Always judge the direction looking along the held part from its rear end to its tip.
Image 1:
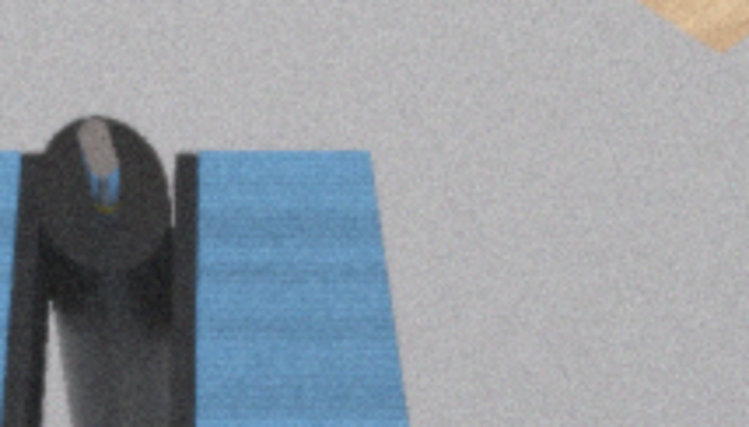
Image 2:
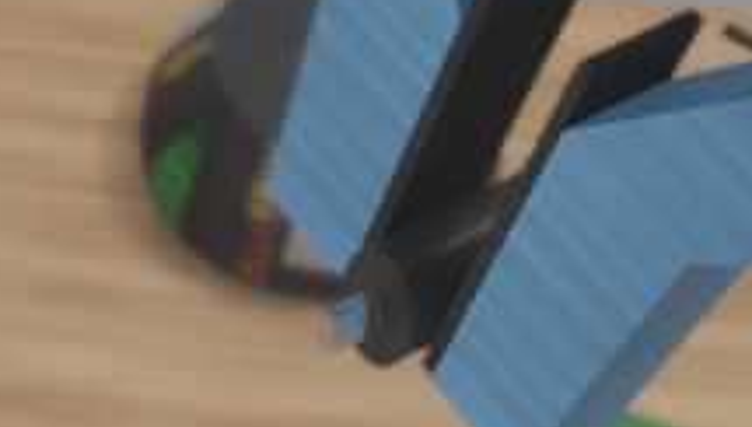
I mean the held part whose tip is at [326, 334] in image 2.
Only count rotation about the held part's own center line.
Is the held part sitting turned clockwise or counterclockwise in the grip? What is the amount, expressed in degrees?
17.1° clockwise
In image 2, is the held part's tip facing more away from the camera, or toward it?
toward
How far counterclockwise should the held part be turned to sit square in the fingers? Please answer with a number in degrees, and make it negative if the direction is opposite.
17.1
